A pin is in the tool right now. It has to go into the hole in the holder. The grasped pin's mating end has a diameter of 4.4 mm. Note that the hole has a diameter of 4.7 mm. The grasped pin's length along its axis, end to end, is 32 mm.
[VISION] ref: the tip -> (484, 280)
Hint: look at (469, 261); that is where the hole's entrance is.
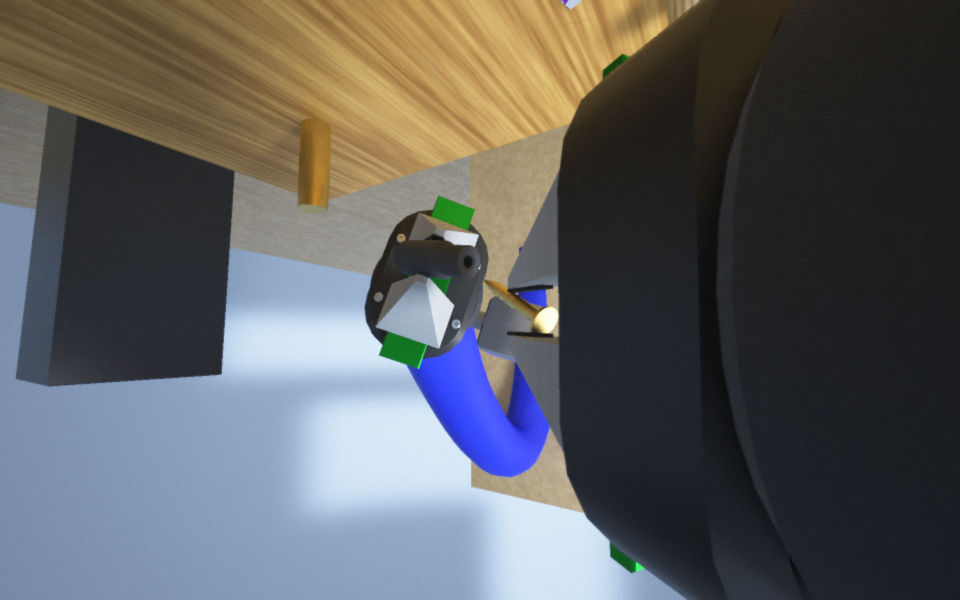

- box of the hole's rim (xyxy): [464, 255, 474, 268]
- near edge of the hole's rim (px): (464, 261)
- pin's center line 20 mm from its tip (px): (519, 304)
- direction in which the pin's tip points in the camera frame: [-0.53, -0.43, 0.73]
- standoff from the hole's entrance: 0.71 cm
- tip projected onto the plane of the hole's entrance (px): (470, 278)
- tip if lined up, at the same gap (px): (483, 262)
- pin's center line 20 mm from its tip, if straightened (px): (529, 285)
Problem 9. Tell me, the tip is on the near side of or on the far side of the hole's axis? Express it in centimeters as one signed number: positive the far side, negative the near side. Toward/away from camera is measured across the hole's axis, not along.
0.14
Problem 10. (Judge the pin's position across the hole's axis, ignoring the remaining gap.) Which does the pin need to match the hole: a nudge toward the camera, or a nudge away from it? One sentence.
It needs a nudge toward the camera.
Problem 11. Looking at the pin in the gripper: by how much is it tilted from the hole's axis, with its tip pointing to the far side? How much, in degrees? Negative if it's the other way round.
8
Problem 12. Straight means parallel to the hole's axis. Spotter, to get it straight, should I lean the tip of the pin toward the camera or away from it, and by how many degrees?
Toward the camera, 8°
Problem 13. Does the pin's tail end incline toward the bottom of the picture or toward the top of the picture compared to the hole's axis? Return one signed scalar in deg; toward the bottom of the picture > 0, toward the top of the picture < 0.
18
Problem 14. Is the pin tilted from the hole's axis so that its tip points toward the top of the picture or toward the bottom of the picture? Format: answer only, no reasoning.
up
